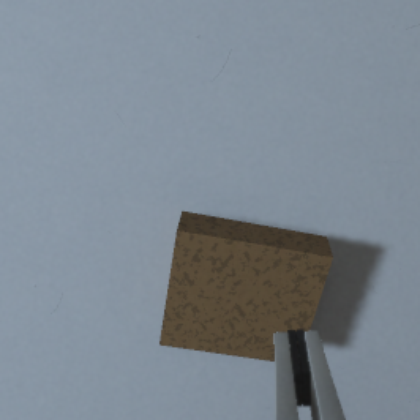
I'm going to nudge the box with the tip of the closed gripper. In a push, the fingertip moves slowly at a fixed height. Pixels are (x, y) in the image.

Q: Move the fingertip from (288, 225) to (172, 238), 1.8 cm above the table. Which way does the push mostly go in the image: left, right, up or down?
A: left

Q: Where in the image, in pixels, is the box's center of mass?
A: (242, 291)

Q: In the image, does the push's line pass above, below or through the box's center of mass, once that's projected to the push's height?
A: Above it

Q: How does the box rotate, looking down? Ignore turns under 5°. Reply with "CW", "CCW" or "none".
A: CCW
